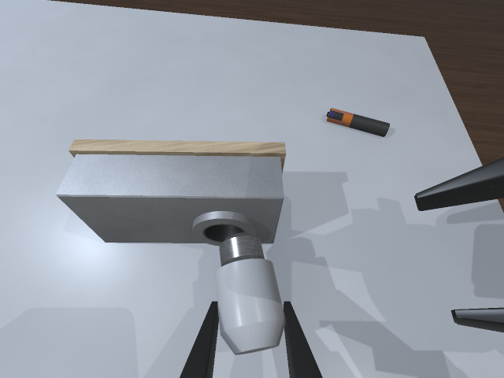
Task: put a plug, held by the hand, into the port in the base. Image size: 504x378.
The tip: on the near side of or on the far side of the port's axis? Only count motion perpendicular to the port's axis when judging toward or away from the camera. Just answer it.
Near side
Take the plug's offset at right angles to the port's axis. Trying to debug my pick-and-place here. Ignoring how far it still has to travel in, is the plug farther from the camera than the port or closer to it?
Closer
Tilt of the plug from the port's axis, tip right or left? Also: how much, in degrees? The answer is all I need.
Left, 10 degrees
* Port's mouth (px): (224, 233)
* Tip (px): (239, 239)
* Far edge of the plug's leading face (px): (238, 245)
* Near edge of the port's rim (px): (224, 224)
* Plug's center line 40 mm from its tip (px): (255, 340)
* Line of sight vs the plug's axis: 66 degrees
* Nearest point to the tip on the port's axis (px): (223, 244)
